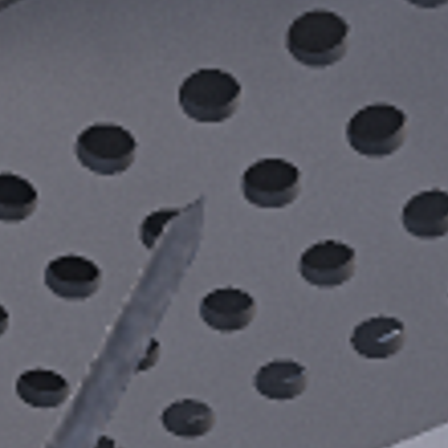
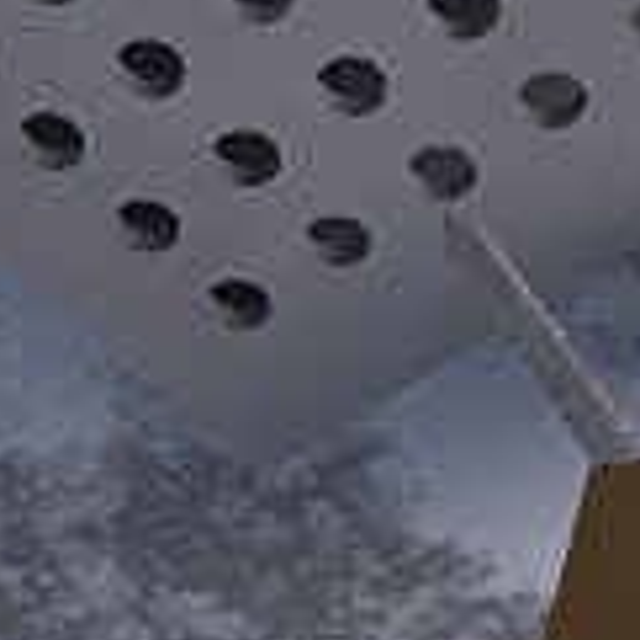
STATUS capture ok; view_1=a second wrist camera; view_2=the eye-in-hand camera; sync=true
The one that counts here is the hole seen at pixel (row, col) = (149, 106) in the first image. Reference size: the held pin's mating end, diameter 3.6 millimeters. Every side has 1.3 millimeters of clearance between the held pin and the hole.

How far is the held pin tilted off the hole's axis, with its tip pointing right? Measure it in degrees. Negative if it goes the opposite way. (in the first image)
+17
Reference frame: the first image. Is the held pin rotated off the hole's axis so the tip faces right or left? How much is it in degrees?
Right, 17 deg
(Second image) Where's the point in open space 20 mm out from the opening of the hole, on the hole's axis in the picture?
x=576, y=255
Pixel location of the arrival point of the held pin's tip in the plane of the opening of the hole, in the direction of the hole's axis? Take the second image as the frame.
x=440, y=134
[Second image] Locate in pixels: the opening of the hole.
x=550, y=100
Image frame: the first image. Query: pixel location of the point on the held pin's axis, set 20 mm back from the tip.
x=121, y=351
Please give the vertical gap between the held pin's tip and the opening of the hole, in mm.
11 mm
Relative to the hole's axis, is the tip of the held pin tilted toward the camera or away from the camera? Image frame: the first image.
Toward
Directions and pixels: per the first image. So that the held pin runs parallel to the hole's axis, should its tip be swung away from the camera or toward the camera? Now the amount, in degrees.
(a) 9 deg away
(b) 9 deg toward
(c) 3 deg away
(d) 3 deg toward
a
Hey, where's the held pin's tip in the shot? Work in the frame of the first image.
x=202, y=196
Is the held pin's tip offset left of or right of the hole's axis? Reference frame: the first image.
Right
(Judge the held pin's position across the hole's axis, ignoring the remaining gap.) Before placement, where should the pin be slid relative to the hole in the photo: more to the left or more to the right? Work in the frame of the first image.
It should be slid more to the left.
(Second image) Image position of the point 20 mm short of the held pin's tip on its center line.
x=539, y=345
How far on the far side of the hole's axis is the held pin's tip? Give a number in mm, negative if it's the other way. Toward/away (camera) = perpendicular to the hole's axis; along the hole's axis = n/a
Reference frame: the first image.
-3
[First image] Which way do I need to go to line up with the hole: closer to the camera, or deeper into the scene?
Deeper into the scene.
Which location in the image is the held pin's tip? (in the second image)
x=446, y=214
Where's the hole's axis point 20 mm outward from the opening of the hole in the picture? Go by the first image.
x=86, y=274
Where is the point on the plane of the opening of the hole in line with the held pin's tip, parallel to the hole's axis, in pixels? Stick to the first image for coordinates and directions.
x=205, y=133
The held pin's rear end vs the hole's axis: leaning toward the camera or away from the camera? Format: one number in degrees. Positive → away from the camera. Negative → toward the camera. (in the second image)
-8
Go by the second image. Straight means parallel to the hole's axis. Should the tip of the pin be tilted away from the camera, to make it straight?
No
